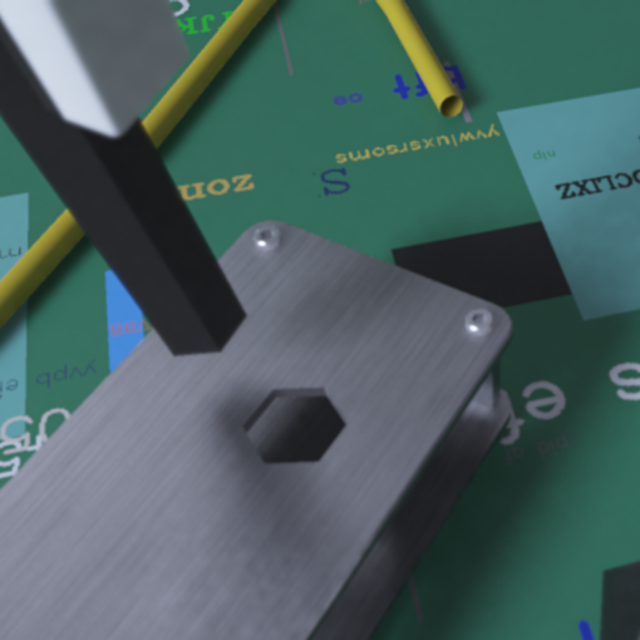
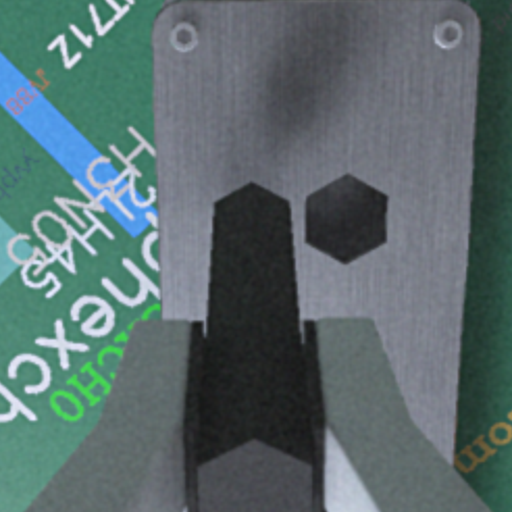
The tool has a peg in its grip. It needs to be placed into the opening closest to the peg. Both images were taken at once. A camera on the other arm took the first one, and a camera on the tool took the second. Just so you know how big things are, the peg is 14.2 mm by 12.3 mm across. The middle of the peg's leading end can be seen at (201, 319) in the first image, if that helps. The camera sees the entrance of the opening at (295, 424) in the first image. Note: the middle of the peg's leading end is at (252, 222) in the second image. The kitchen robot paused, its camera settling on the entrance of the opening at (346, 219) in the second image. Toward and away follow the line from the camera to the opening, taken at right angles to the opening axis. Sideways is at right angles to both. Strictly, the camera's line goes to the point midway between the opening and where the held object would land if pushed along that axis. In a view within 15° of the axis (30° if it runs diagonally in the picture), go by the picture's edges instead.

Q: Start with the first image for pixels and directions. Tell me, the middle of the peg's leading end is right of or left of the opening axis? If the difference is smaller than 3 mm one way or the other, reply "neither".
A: left

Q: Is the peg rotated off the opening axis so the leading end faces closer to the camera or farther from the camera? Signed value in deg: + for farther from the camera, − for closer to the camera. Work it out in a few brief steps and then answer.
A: If it were straight, the peg would be seen about 45° from end-on
It's seen about 41° from end-on
Its back end leans 45 - 41 = 4° closer to the camera, so its leading end points farther from the camera
=> 4

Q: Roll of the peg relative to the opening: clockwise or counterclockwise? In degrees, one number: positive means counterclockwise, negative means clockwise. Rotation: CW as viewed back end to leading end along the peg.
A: 0

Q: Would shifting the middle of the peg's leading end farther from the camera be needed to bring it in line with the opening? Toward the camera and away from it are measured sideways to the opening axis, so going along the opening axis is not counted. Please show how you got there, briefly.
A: The first image: leading end at (201, 319), opening at (295, 424)
The second image: leading end at (252, 222), opening at (346, 219)
Let g be the gap along the axis, d the offset away from the first image's camera, and s the offset to the right in the first image
s ≈ -7.7 mm
In the first image it looks 19.0 mm out along the axis: 0.61 g + 0.8 d + 0.04 s = 19.0
In the second image it looks -4.3 mm out along the axis: 0.28 g - 0.8 d - 0.53 s = -4.3
Solving: g = 12.3 mm, d = 14.8 mm
=> no

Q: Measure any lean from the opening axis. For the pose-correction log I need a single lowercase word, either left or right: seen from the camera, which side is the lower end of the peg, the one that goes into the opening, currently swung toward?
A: right

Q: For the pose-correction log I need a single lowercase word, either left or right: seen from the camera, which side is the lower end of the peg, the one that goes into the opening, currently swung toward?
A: right
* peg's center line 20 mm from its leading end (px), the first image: (144, 229)
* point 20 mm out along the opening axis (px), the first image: (267, 339)
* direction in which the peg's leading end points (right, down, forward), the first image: [0.07, 0.42, 0.90]
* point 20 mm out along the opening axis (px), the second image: (357, 254)
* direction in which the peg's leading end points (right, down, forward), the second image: [0.01, -0.48, 0.88]
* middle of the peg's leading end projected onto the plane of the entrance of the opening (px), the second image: (251, 202)
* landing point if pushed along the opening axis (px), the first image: (222, 371)

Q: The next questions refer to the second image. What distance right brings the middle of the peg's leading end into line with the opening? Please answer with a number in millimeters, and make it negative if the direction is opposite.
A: 15.5

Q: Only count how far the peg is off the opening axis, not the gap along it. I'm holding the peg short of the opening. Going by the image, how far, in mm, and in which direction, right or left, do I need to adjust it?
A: 15.5 mm, right
